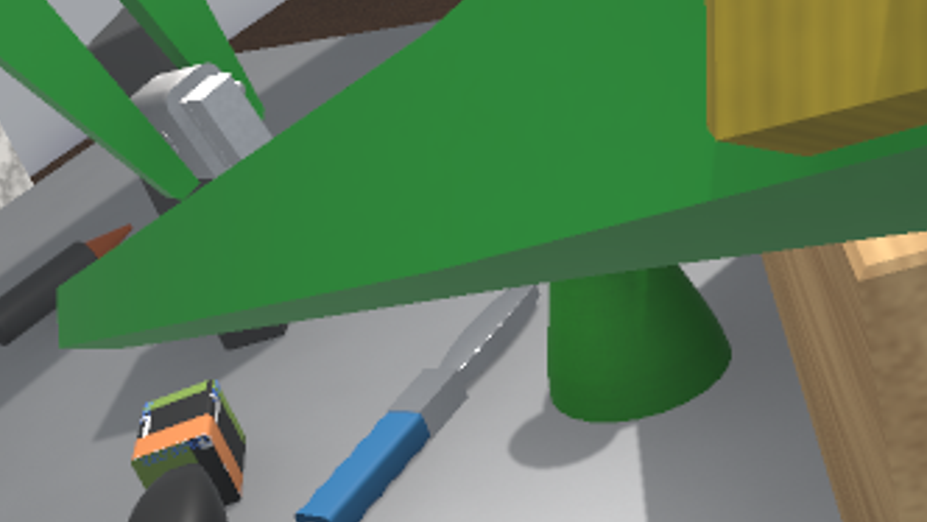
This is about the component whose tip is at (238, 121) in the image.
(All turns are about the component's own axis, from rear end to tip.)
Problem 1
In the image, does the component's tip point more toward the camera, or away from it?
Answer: toward
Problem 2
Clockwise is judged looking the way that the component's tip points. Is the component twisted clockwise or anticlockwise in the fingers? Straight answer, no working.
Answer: anticlockwise
